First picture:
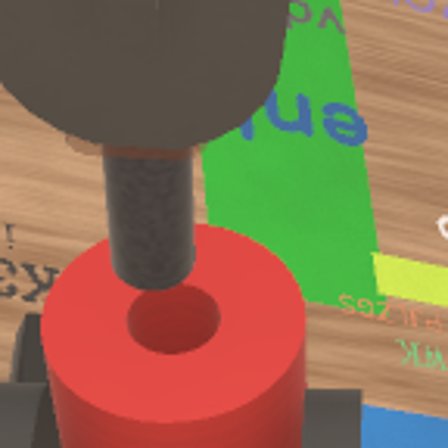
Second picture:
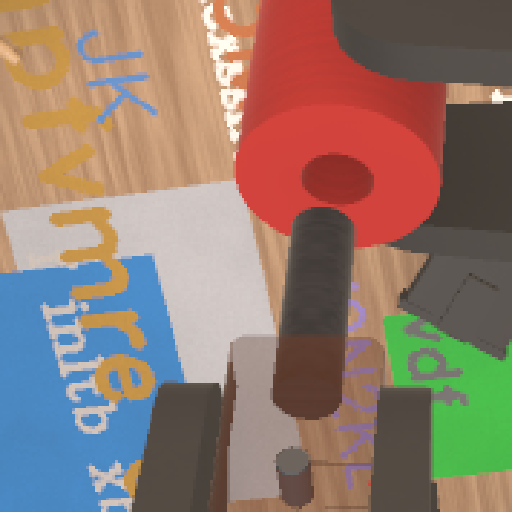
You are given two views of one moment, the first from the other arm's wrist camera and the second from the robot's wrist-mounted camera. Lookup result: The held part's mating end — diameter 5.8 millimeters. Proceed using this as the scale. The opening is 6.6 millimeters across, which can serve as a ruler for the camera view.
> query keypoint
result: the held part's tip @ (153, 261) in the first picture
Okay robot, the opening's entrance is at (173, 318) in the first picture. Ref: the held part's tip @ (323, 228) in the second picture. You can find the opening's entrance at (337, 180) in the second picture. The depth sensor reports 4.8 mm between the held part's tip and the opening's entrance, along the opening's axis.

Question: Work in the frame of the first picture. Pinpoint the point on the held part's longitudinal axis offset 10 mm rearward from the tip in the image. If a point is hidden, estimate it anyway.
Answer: (147, 156)
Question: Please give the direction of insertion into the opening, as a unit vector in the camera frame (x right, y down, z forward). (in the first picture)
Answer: [0.01, 0.60, 0.80]
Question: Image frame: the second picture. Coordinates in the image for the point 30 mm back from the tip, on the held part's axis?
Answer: (296, 504)
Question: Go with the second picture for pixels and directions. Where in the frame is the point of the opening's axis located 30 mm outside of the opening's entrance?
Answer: (306, 454)
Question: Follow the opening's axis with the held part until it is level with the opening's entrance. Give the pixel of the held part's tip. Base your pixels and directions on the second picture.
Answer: (327, 188)
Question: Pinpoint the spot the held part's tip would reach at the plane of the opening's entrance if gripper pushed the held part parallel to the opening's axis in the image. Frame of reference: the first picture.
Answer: (158, 307)
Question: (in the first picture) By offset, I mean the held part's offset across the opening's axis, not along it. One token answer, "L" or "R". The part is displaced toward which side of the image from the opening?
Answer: L
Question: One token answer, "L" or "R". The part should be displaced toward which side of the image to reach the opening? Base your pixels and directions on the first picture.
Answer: R
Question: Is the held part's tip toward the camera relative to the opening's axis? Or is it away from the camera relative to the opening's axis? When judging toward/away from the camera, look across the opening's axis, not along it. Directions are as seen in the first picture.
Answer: Away
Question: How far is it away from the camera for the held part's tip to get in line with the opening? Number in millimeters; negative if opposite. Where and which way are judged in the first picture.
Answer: -1.1
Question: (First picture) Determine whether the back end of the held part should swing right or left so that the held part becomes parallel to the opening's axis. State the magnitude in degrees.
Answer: Left, 2°
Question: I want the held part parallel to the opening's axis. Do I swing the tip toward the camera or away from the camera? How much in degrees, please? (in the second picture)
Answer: Toward, 2°
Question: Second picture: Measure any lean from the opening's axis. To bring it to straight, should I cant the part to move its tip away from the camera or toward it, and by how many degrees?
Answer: Tip toward the camera, 2°
